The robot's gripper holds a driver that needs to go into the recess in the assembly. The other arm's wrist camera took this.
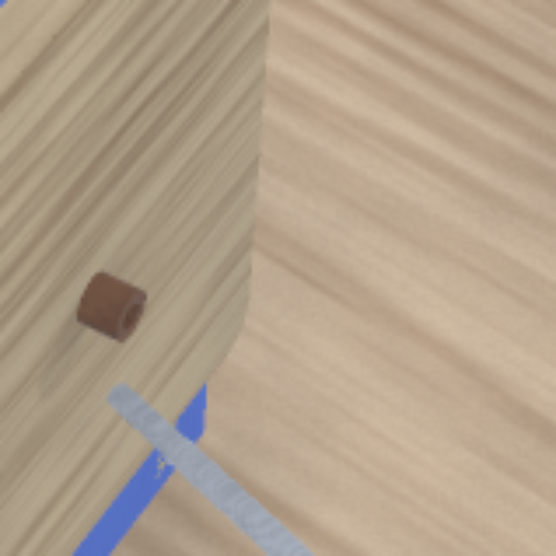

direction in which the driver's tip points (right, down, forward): [-0.61, -0.63, 0.49]
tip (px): (116, 393)
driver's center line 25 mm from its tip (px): (274, 539)
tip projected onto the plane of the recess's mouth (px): (97, 384)
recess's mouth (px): (131, 316)
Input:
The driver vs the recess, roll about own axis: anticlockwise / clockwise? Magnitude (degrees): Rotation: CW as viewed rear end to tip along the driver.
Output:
Hard to tell from this view: somewhere between 44 degrees clockwise and 10 degrees anticlockwise. I'd look again from closer, or from another side.
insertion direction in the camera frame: [-0.85, -0.45, 0.29]
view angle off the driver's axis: 56 degrees
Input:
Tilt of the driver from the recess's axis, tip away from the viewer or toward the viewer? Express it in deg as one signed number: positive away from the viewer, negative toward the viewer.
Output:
15
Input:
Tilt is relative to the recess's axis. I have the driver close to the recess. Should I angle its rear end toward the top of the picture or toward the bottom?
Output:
Top
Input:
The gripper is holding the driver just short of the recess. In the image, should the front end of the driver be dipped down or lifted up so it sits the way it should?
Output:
down
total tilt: 21 degrees
